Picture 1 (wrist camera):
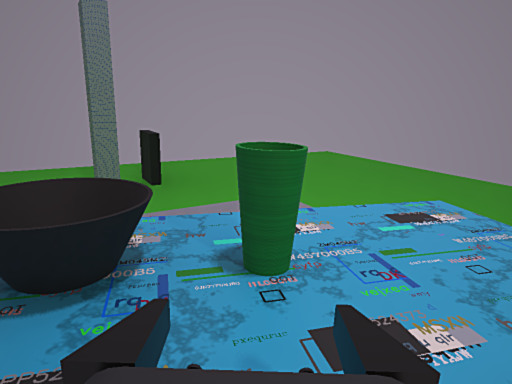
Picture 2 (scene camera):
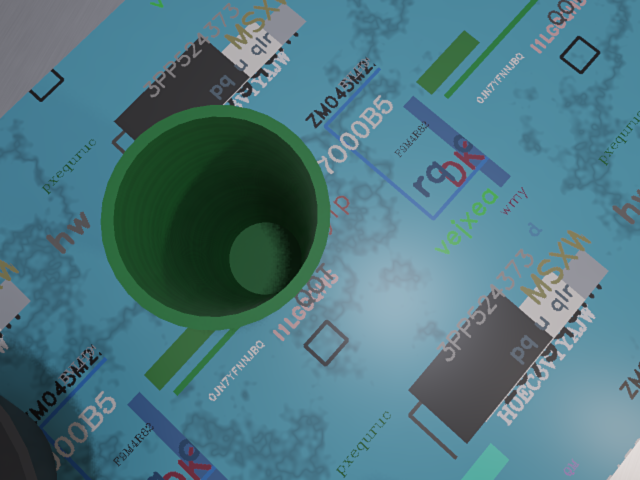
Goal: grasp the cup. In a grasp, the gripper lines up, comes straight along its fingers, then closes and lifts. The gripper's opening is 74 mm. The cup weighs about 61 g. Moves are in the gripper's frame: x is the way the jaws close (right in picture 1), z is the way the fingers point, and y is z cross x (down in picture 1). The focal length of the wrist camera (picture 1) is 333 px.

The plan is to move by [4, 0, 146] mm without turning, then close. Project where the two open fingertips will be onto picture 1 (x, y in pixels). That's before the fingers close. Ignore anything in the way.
[218, 211] and [302, 214]

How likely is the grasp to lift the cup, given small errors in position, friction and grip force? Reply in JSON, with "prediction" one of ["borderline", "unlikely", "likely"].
{"prediction": "borderline"}

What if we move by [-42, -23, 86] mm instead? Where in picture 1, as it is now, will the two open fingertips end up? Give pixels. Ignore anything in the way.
[140, 204] and [248, 208]

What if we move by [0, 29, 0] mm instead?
[172, 367] and [328, 372]
